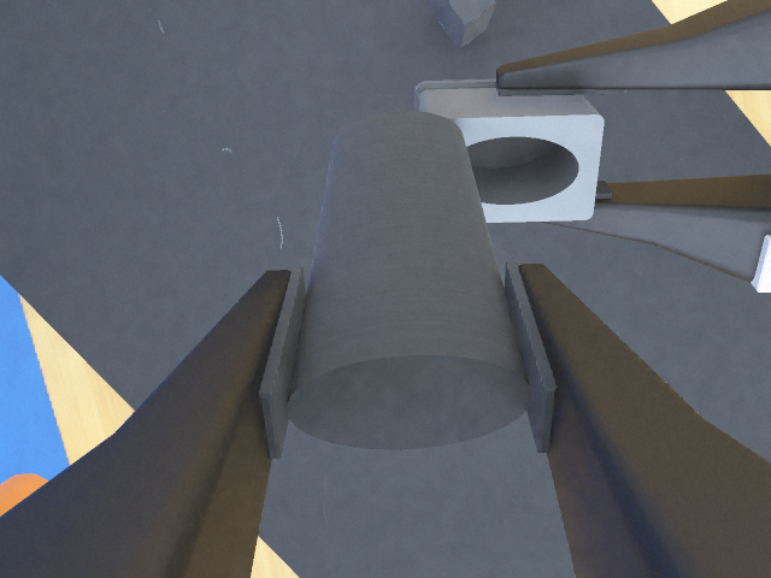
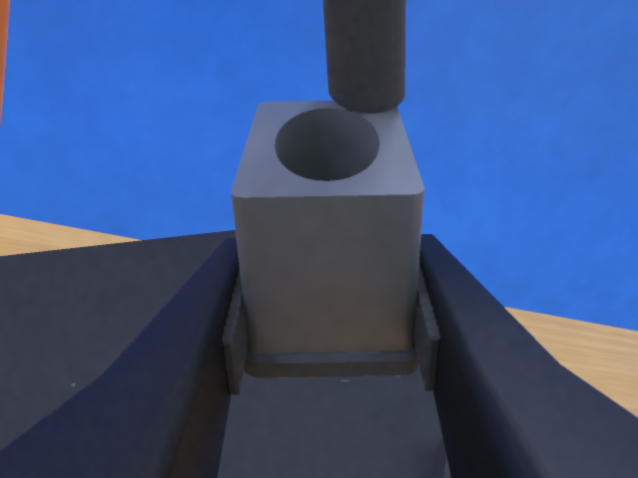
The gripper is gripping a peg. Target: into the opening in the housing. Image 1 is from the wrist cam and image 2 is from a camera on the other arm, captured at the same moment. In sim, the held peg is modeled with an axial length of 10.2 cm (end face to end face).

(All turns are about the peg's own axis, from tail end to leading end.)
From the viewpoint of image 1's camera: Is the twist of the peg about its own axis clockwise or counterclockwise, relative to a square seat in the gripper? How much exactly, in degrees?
counterclockwise, 3°
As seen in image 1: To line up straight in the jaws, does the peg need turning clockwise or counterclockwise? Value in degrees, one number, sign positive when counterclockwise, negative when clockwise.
-3
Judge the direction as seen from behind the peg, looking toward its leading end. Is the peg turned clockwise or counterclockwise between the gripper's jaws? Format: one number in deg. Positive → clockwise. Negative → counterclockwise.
-3
